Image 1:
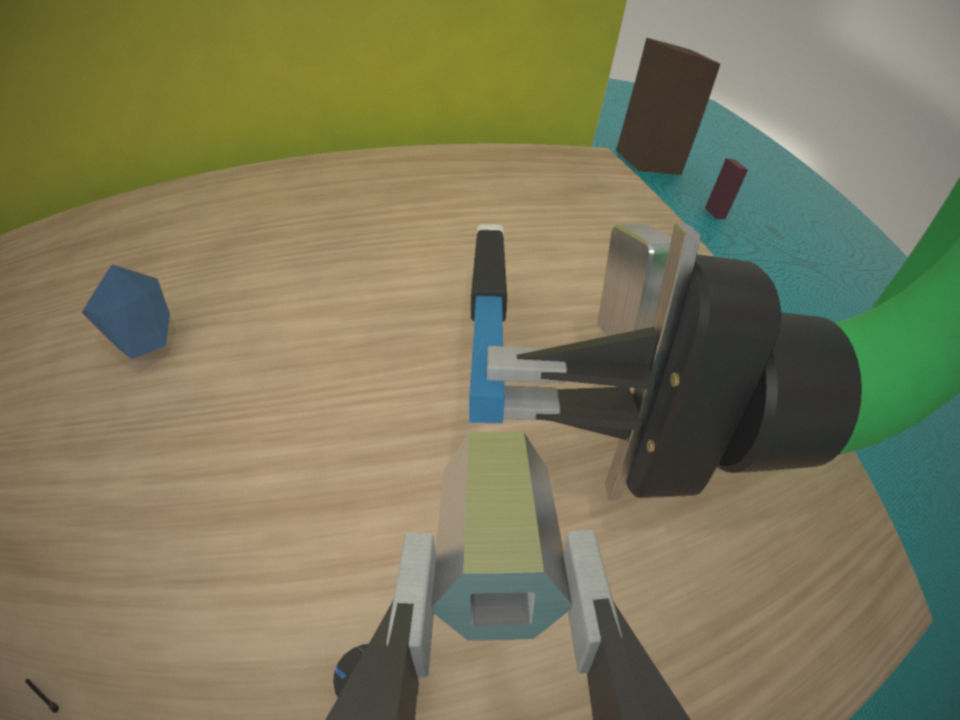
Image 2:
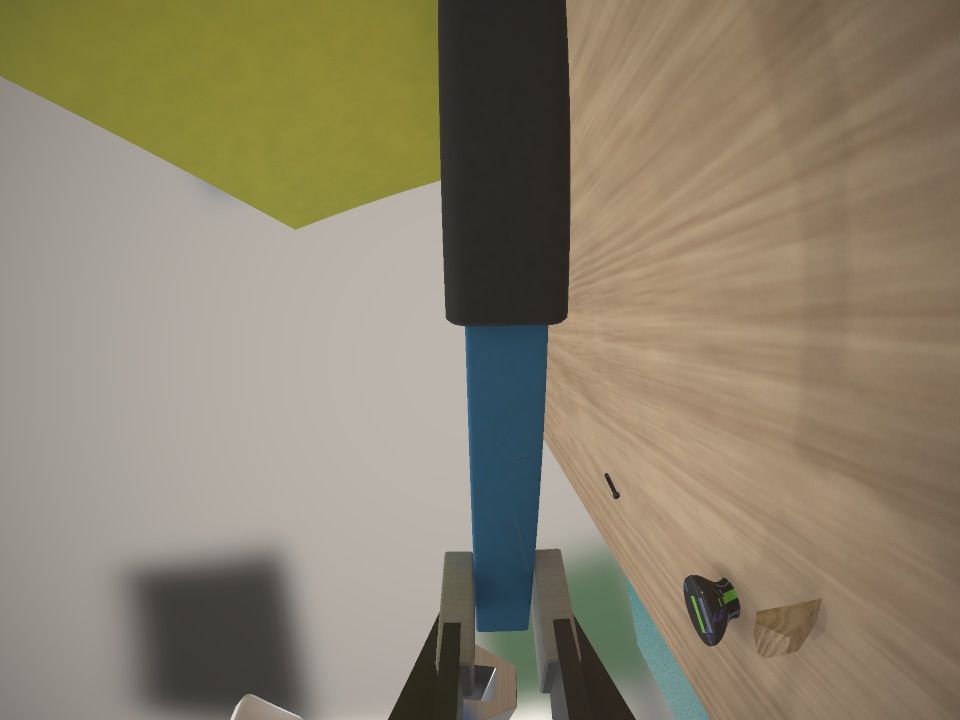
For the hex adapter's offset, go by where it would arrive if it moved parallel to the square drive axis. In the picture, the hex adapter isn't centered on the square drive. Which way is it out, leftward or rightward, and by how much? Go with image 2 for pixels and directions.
Leftward, 8 mm
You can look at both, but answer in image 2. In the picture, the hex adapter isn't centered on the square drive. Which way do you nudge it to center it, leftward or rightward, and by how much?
Rightward, 8 mm
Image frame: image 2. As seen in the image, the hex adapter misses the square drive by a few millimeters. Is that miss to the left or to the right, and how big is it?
To the left, 8 mm
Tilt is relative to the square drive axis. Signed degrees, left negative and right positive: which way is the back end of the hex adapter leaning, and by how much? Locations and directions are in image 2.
-11°
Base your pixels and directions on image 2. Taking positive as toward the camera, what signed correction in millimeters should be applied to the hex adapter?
-3 mm
